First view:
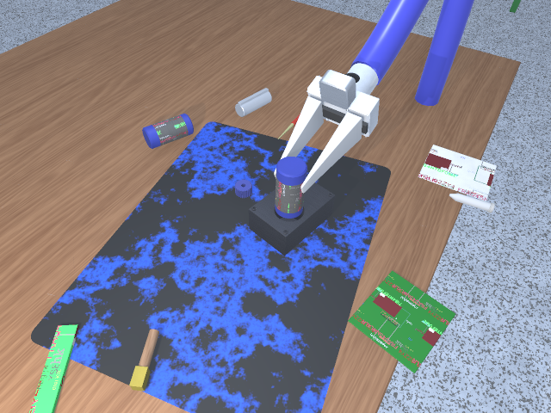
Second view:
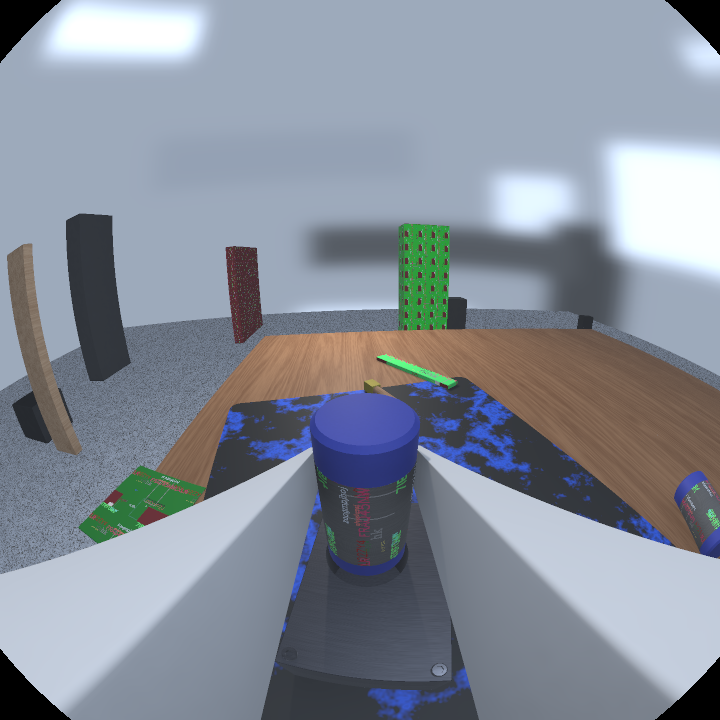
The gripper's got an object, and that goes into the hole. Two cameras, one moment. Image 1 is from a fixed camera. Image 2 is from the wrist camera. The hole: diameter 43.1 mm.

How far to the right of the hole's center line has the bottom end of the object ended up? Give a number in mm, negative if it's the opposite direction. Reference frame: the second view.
-0.1
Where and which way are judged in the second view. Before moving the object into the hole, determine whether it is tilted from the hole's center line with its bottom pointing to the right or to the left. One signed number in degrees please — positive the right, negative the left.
-0.1
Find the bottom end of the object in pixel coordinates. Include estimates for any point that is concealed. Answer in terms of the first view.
(288,208)
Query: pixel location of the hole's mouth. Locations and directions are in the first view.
(289,210)
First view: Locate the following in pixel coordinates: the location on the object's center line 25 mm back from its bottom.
(289,196)
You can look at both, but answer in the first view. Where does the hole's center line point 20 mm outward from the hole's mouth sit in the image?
(290,200)
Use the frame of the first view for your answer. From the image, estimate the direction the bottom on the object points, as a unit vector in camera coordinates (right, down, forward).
[-0.02, 0.67, 0.74]
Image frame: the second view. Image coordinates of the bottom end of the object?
(366,546)
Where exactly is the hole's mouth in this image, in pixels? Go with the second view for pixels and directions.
(367,552)
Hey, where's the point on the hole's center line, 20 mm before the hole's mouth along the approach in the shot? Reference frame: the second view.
(366,531)
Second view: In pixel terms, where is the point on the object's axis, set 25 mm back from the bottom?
(366,517)
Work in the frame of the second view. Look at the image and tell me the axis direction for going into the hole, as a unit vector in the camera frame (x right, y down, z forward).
[0.02, 0.94, 0.33]
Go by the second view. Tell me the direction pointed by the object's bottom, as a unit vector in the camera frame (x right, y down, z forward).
[0.02, 0.94, 0.33]
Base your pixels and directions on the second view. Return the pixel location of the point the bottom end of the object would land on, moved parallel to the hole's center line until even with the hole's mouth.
(366,549)
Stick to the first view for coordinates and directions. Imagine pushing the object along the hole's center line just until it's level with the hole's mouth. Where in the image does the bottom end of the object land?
(288,210)
